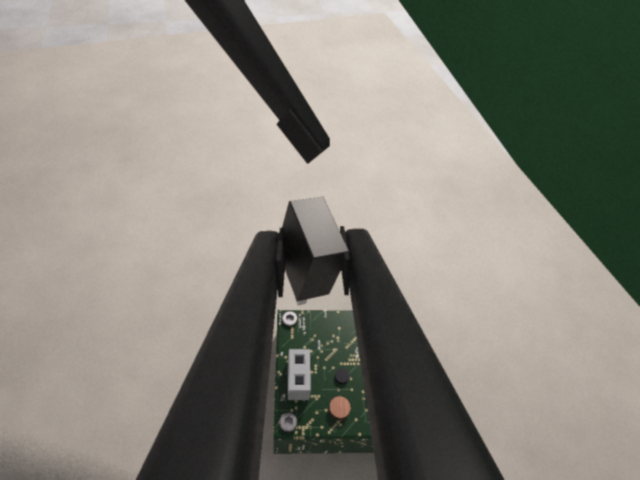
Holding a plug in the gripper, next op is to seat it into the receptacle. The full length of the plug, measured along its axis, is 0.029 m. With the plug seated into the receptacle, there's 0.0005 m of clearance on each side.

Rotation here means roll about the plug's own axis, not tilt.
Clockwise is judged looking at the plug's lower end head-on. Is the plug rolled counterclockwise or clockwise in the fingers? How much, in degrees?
19° clockwise

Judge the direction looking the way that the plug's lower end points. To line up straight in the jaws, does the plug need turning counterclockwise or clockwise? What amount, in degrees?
19° clockwise

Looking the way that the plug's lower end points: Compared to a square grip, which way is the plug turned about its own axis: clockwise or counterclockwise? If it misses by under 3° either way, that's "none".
counterclockwise
